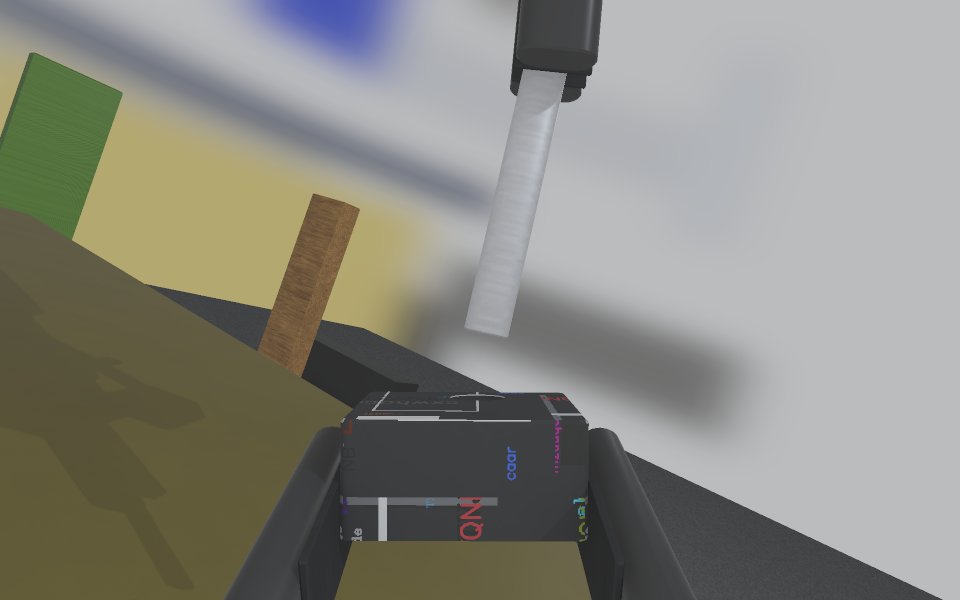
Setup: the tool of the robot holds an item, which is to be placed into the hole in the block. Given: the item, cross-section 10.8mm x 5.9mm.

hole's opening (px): (477, 397)
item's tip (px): (485, 334)
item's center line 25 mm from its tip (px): (508, 233)
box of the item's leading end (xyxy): [465, 329, 505, 338]
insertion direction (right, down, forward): [-0.01, 1.00, 0.01]
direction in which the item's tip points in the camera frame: [-0.22, 0.97, -0.06]
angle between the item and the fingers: 7°
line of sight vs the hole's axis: 80°
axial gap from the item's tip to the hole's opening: 14 mm
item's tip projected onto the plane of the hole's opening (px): (485, 390)
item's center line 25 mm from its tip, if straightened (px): (486, 229)
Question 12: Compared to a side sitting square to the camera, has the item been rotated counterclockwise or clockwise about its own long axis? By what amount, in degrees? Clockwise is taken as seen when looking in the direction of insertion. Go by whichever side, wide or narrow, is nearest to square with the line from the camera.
2° counterclockwise
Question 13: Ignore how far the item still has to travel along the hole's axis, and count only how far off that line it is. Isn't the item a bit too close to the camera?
No
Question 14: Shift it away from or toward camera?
Toward
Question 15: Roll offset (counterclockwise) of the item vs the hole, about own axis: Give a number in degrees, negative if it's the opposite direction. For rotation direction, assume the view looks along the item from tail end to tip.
0
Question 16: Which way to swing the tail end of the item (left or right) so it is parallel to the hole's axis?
left
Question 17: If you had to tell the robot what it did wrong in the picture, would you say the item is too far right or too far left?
I'd say it's too far right.
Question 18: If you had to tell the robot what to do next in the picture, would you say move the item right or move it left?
I'd say move it left.
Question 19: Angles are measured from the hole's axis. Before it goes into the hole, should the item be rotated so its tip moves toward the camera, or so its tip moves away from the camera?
It should be rotated so its tip moves away from the camera.
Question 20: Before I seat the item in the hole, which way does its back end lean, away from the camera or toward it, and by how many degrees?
Away from the camera, by 4 degrees.
